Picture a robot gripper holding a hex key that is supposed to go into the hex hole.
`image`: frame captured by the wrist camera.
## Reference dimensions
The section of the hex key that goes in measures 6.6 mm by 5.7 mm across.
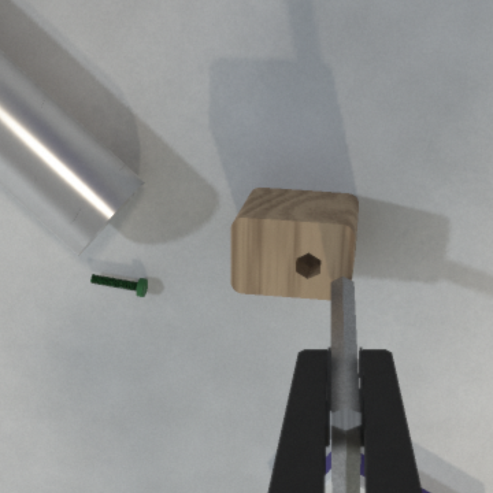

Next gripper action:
Tilt the hex key's back end 5° to the left and 6° toward the viewer, pivoting on its tip. Twist it 3° clockwise, as seen from its back end. Shift the hex key 9 mm to the left and 3 mm toward the viewer. Then slide it straight in.
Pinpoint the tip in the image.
(342,286)
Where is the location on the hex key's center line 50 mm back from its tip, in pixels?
(345,416)
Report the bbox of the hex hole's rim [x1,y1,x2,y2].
[295, 253, 320, 278]
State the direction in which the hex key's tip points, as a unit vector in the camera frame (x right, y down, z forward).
[-0.01, -0.61, 0.79]
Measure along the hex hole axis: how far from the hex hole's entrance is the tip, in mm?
2 mm
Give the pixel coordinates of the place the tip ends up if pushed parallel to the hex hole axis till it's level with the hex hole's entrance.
(343,283)
